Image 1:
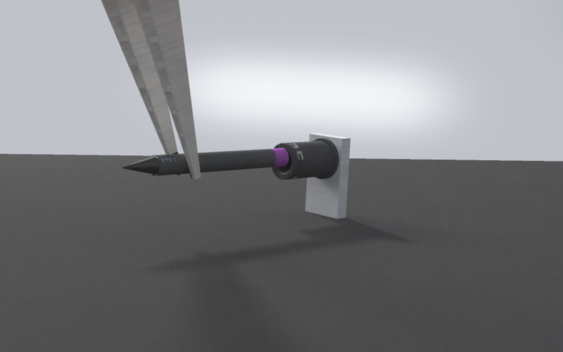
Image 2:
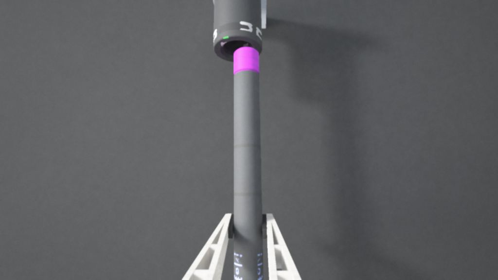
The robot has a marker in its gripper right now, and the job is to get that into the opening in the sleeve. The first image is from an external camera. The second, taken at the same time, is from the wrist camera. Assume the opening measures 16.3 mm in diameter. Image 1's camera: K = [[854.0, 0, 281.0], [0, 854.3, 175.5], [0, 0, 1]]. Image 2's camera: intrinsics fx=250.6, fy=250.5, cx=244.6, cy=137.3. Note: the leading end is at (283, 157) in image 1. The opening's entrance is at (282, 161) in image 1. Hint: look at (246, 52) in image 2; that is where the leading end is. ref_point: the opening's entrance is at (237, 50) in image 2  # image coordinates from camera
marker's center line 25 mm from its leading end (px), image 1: (256, 158)
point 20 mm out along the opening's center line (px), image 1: (261, 162)
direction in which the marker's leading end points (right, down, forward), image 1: [0.73, -0.06, 0.68]
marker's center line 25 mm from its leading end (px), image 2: (246, 97)
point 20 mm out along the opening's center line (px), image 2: (237, 84)
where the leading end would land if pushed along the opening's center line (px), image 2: (246, 46)
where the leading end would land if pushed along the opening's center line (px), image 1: (287, 156)
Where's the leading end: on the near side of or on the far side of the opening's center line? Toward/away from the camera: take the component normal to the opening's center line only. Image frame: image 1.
near side
